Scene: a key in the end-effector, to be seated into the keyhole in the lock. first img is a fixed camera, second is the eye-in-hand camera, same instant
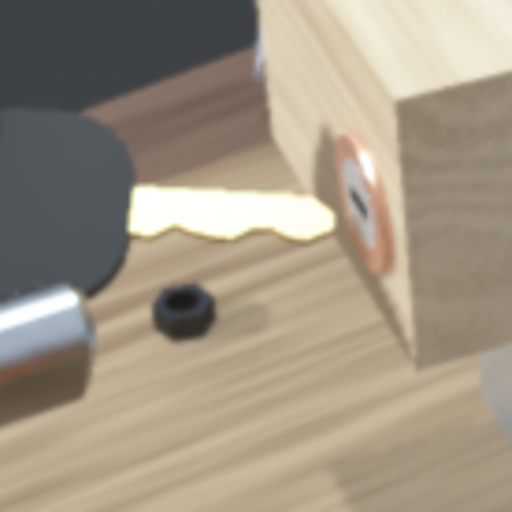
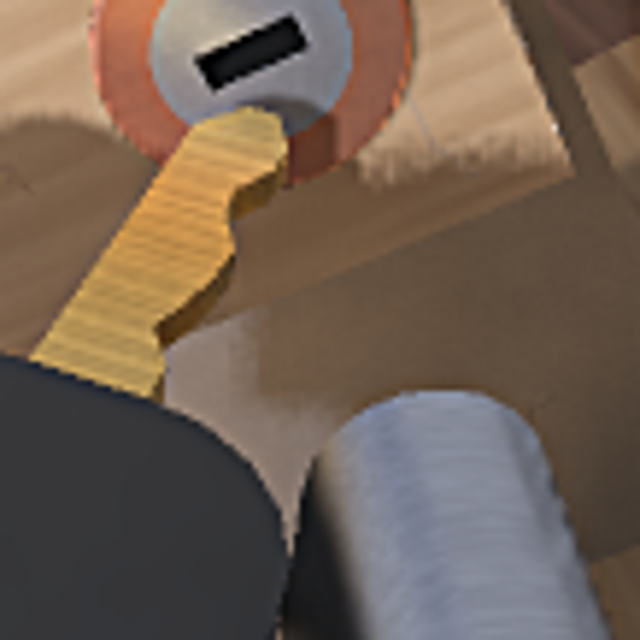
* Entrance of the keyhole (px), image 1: [359, 203]
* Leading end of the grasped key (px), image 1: [332, 224]
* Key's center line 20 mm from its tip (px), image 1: [181, 216]
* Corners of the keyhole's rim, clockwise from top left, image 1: [350, 182], [366, 208], [368, 224], [351, 198]
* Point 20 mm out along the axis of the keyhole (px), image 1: [213, 242]
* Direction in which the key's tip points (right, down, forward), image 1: [1.00, 0.06, 0.02]
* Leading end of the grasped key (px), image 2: [261, 126]
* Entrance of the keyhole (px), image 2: [251, 52]
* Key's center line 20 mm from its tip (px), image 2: [133, 325]
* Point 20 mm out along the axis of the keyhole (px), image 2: [273, 231]
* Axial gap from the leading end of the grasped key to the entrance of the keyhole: 3.6 mm
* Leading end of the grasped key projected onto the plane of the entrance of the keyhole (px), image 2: [258, 97]
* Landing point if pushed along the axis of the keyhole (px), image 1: [358, 217]

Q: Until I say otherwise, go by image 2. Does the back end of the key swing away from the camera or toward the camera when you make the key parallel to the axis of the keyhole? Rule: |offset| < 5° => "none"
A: none

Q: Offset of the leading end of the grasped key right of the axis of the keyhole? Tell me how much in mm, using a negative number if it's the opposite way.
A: 0.0

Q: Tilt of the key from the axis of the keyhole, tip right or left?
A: Right

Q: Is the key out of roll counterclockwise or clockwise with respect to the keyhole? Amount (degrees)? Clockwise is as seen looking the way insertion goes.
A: Clockwise, 31°

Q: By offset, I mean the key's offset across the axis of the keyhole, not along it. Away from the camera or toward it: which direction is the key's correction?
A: Toward the camera.

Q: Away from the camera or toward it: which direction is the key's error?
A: Away from the camera.
